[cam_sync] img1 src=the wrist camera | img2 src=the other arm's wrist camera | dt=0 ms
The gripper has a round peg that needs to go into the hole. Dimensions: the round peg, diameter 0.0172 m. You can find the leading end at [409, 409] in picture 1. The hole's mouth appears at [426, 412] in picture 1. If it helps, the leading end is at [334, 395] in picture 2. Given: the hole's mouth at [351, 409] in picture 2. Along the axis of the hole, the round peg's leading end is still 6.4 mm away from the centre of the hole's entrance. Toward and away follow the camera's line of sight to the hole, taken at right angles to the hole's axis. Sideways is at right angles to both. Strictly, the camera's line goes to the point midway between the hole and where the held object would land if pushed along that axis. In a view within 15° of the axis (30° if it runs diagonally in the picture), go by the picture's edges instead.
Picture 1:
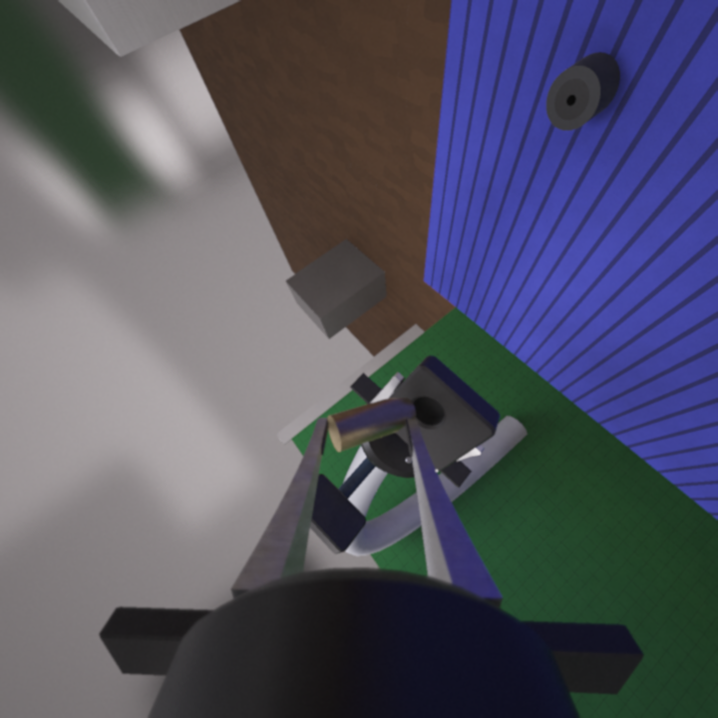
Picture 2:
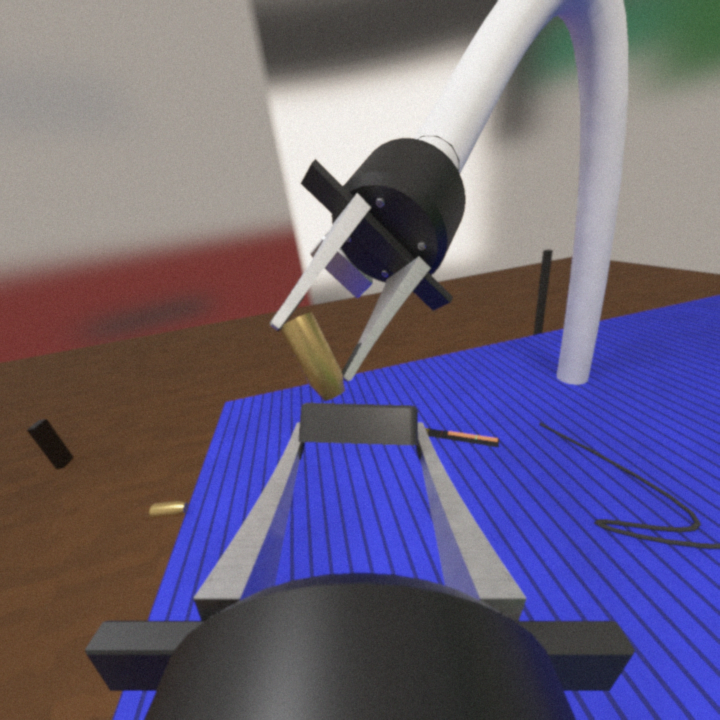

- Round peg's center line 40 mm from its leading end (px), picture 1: [336, 432]
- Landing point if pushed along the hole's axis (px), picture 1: [413, 403]
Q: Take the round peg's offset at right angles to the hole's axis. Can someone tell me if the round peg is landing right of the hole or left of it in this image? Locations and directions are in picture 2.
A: It's landing left of it.
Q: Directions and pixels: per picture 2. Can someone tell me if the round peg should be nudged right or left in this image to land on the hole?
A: It should be nudged right.
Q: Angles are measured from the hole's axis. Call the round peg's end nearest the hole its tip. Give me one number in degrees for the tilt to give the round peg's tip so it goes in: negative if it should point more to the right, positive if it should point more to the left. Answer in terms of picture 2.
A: +29°
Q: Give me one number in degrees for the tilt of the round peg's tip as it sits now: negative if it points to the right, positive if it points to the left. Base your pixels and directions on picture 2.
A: -29°
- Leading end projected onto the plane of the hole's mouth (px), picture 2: [334, 408]
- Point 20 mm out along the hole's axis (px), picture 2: [352, 369]
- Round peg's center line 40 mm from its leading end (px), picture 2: [297, 322]
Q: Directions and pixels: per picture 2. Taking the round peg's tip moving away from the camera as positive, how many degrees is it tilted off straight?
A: 19°
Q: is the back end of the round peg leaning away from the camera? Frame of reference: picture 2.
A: no
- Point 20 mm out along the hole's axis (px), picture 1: [412, 434]
